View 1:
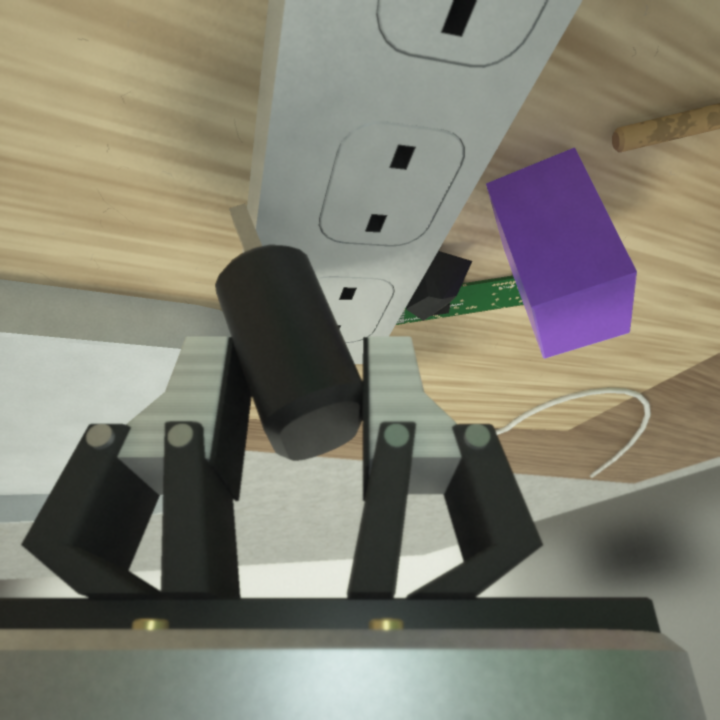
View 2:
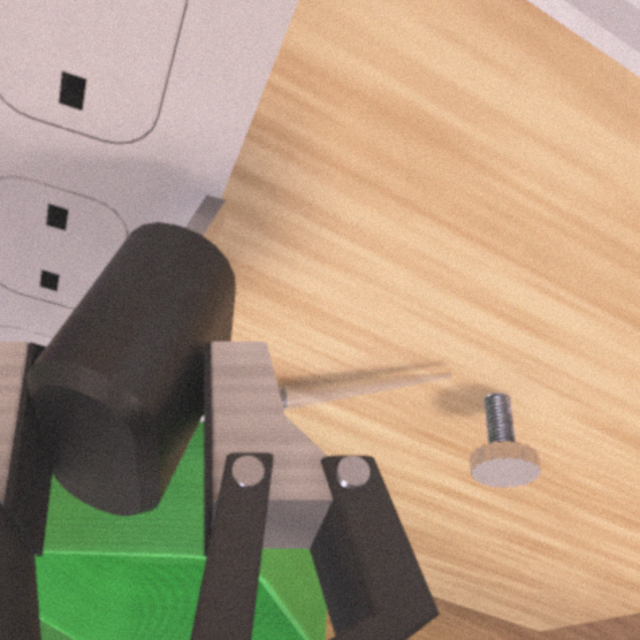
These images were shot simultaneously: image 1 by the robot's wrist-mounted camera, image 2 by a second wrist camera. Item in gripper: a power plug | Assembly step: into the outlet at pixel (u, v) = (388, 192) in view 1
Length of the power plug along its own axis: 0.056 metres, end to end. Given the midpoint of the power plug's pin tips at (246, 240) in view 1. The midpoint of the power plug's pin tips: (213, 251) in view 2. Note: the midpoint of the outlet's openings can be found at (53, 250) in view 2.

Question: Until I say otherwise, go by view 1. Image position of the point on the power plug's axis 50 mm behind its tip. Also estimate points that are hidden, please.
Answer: (313, 411)
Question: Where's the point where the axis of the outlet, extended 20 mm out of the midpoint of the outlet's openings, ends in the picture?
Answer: (403, 254)
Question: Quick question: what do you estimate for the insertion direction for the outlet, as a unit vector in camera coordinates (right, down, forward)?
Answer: [-0.15, -0.87, 0.47]
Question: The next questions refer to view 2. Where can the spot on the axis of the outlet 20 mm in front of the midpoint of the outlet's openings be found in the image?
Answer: (27, 318)
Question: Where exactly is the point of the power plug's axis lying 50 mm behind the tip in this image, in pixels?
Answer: (105, 431)
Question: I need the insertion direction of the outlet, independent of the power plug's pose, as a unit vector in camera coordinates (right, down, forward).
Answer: [0.15, -0.82, 0.56]
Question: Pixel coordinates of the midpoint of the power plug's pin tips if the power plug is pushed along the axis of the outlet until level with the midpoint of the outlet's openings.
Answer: (215, 241)
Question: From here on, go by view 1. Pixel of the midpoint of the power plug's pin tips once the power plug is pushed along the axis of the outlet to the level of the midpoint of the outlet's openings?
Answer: (246, 232)
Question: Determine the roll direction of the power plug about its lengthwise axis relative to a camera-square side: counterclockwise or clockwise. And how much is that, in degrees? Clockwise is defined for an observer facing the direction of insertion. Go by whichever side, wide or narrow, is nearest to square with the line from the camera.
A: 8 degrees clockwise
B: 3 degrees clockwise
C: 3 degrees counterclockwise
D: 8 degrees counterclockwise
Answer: B
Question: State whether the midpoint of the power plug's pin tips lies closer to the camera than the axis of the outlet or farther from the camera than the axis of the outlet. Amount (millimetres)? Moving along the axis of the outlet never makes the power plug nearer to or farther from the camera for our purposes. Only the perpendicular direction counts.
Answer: farther, 7 mm
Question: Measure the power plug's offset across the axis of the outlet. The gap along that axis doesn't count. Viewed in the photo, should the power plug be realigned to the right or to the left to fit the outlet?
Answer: Right
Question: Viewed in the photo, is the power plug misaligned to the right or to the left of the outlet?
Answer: Left
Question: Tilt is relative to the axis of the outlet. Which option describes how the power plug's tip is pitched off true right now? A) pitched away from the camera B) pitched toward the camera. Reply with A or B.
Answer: B
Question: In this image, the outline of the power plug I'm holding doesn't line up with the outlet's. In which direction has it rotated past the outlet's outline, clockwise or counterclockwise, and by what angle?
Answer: Counterclockwise, 15°.
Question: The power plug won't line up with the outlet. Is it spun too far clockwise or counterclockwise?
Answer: It's spun 15° too far counterclockwise.
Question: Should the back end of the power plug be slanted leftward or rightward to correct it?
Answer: It should be slanted leftward.
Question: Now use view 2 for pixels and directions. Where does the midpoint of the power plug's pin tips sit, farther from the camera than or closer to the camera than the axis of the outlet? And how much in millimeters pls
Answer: closer, 18 mm
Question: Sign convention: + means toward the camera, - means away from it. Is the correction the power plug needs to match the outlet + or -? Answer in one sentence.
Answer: The correction is -.
